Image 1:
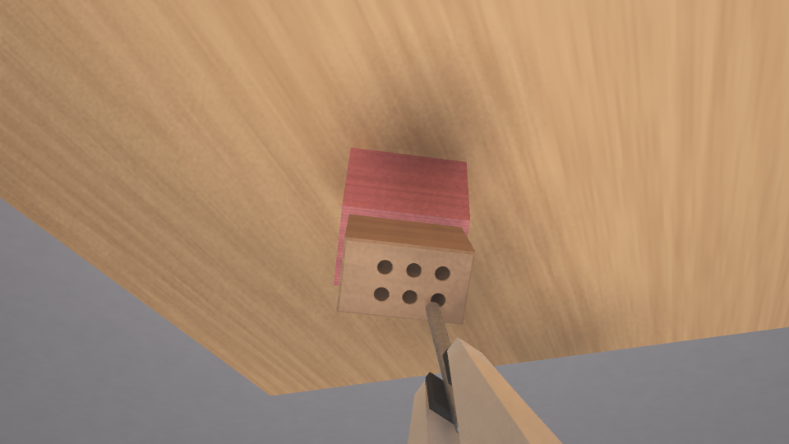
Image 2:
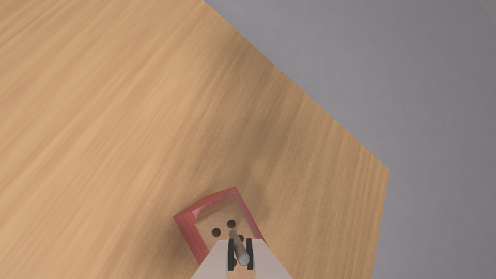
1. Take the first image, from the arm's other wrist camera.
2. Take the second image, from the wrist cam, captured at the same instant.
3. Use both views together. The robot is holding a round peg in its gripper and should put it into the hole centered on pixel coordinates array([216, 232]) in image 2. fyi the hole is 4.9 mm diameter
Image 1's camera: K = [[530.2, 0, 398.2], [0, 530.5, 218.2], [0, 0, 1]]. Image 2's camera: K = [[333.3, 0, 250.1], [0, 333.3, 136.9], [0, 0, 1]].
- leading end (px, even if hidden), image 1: (432, 307)
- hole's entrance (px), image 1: (442, 273)
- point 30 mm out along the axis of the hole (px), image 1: (455, 313)
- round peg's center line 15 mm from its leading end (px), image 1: (439, 333)
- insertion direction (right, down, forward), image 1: [-0.04, -0.25, 0.97]
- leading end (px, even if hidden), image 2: (232, 233)
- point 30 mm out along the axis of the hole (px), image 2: (214, 249)
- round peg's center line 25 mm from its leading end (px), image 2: (237, 243)
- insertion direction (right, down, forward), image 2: [-0.08, 0.02, 1.00]
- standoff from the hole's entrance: 8.6 mm
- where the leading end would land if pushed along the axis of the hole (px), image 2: (232, 229)
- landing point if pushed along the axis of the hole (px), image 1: (429, 296)

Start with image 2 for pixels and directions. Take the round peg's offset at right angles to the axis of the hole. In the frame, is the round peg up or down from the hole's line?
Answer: It's up from the line in the frame.

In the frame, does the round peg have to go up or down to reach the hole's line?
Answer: It has to go down in the frame.

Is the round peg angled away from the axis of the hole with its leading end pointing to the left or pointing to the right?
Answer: left

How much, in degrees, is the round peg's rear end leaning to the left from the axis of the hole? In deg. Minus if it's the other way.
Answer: -2.9

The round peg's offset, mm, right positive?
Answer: 8.9 mm

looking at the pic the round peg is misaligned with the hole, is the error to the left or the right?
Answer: to the right

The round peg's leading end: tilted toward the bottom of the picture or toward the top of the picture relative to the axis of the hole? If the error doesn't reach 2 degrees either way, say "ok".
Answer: down

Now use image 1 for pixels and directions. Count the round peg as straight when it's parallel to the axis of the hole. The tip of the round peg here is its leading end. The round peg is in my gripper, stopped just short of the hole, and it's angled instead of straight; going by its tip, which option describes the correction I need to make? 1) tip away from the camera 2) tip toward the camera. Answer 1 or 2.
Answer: 1
